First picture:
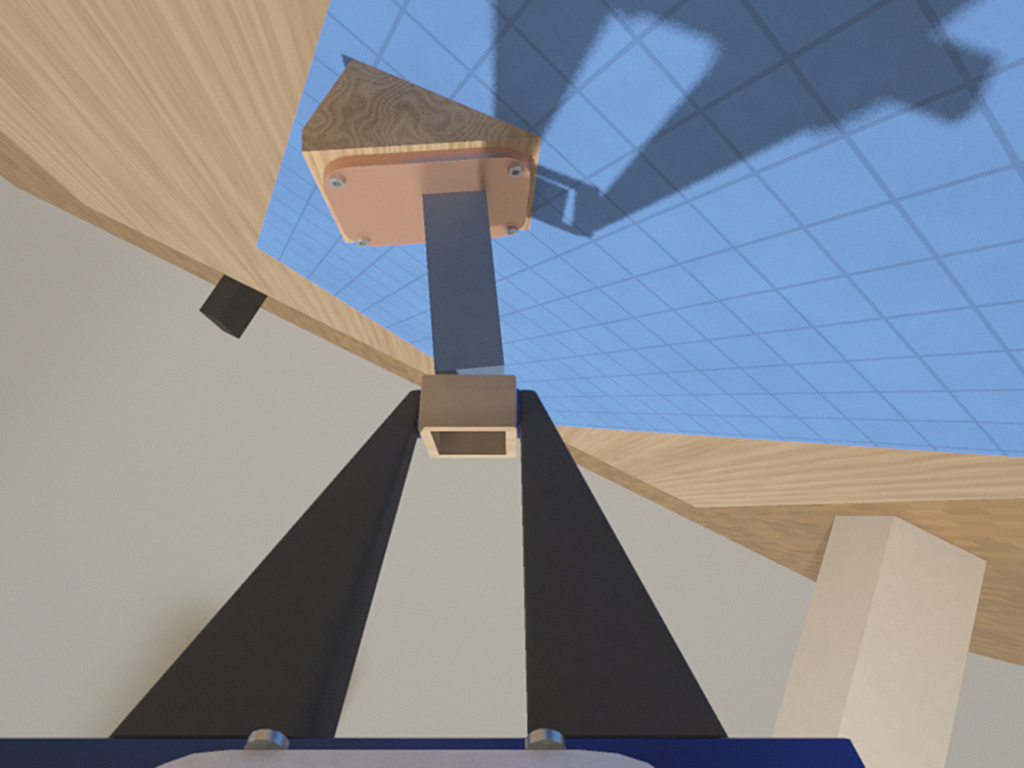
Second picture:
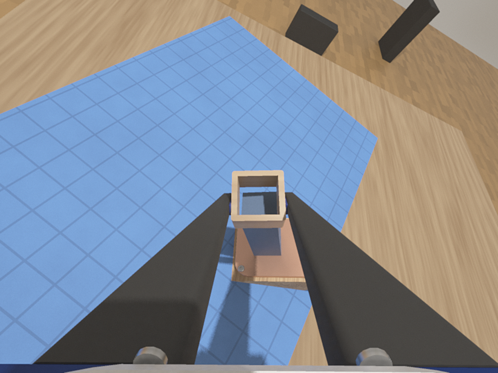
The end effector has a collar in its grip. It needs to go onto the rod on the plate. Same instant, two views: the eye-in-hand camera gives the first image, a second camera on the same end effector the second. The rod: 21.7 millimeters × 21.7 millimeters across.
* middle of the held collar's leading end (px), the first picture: (472, 393)
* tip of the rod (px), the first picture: (470, 378)
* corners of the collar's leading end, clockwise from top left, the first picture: (421, 373), (516, 373), (515, 410), (433, 410)
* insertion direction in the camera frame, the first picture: [-0.10, -0.96, 0.27]
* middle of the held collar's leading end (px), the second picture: (258, 204)
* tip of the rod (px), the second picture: (259, 207)
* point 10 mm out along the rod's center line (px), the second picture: (257, 199)
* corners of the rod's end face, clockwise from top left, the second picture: (242, 192), (276, 191), (277, 223), (240, 224)
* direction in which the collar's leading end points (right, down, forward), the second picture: [0.04, 0.37, 0.93]
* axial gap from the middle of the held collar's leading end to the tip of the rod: 5.4 mm
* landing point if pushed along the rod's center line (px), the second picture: (259, 208)
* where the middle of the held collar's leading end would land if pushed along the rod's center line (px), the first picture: (470, 377)

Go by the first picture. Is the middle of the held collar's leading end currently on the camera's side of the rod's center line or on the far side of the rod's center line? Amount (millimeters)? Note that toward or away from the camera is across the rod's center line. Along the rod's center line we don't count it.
0.8 mm to the camera's side

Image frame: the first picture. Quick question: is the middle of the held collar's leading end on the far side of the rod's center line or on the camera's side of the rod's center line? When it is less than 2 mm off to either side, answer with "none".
none

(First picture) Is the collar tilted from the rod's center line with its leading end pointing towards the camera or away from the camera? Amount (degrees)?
10° away

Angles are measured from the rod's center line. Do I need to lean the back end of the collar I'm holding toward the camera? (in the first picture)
No.
